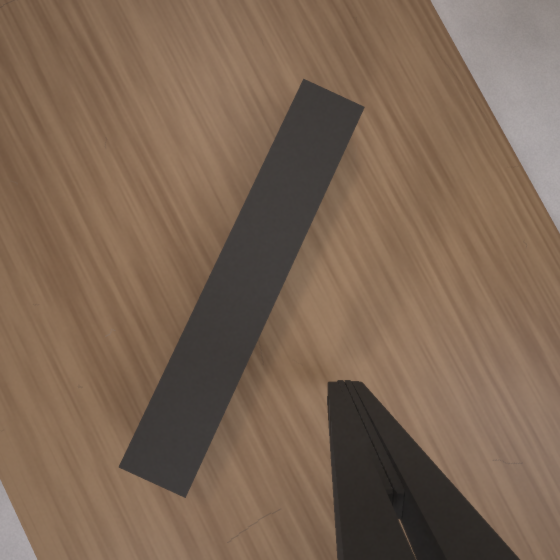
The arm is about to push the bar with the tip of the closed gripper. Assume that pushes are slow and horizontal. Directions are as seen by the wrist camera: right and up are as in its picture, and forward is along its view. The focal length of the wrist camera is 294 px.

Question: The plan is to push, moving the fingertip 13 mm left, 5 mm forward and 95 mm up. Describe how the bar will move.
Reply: It slides, and turns counterclockwise by about 15° (seen from above).

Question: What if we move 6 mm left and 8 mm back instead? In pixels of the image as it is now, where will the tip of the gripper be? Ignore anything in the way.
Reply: (329, 397)

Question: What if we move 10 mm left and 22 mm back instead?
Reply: (325, 419)

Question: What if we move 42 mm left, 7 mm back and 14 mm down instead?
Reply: (220, 438)
